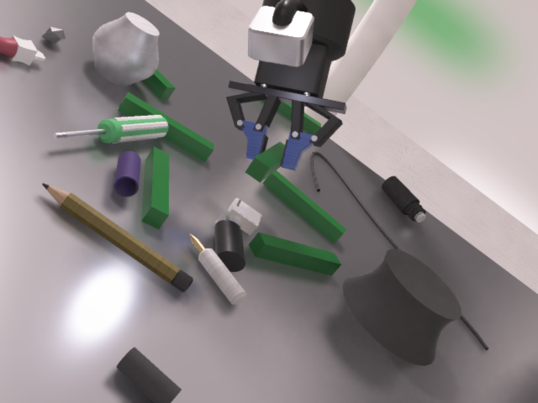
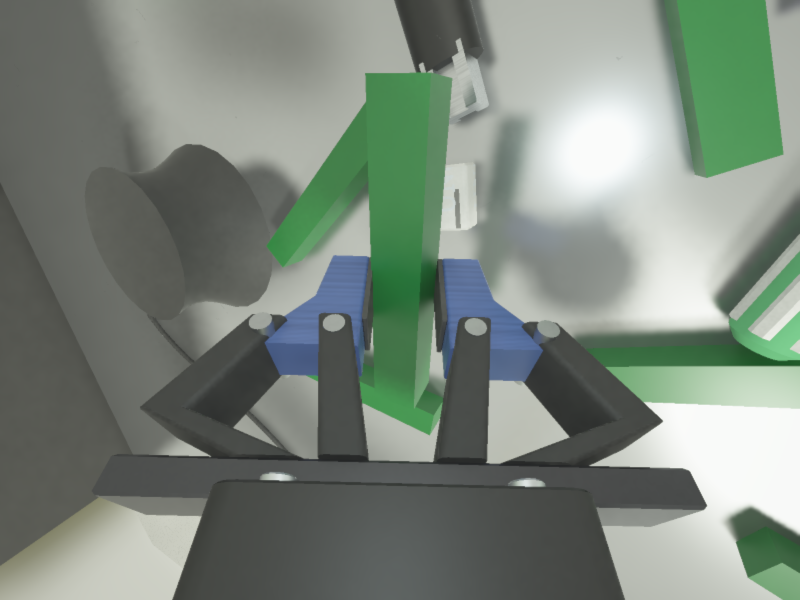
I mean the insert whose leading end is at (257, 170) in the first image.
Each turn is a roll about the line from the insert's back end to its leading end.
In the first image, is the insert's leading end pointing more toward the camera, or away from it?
toward
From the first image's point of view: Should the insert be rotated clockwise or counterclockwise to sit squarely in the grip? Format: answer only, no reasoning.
counterclockwise
